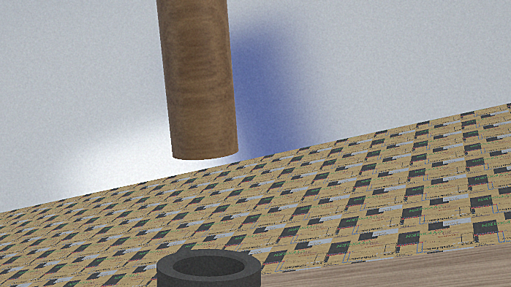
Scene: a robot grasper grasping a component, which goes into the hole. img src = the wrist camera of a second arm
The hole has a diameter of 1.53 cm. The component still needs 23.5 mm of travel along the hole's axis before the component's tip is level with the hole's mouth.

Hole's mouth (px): (208, 263)
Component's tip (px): (205, 152)
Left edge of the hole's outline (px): (172, 263)
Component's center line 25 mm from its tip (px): (194, 29)
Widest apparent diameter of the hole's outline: 72 px
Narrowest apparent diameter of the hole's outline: 22 px
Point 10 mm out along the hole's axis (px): (208, 217)
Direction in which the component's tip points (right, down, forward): [0.09, 0.97, 0.24]
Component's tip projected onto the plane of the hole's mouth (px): (205, 261)
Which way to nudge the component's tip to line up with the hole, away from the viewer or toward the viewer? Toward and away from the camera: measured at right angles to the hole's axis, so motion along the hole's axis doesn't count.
Toward
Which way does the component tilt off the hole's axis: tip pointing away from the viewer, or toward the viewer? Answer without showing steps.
Away
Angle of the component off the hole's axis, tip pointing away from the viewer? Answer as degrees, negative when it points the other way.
+4
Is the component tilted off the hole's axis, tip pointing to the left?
No
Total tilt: 6°
